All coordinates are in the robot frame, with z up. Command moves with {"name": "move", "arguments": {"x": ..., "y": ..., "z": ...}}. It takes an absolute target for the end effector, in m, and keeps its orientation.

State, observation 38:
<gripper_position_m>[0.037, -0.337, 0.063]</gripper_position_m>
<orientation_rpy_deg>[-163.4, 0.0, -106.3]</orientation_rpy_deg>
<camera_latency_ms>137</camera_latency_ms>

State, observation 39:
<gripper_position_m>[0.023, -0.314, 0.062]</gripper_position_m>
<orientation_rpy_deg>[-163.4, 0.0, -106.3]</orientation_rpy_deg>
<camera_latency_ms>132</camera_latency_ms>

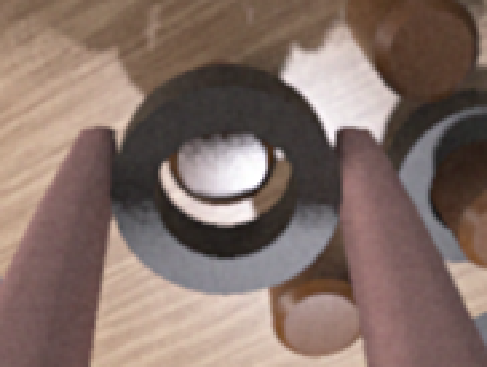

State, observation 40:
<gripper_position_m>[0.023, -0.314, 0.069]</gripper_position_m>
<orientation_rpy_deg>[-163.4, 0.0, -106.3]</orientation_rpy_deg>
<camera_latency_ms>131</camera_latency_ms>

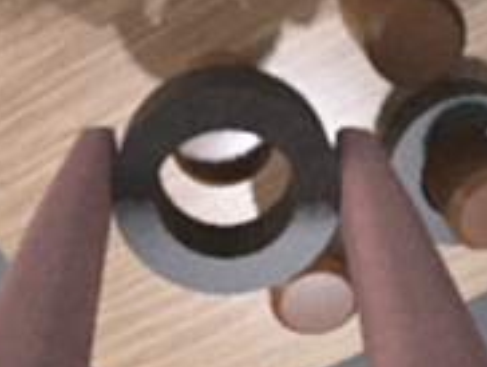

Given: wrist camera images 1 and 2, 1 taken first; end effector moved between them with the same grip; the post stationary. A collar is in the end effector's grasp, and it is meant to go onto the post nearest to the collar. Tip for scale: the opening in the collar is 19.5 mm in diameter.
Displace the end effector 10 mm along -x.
{"name": "move", "arguments": {"x": 0.013, "y": -0.314, "z": 0.069}}
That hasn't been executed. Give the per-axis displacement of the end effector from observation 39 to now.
[0.000, 0.000, 0.007]
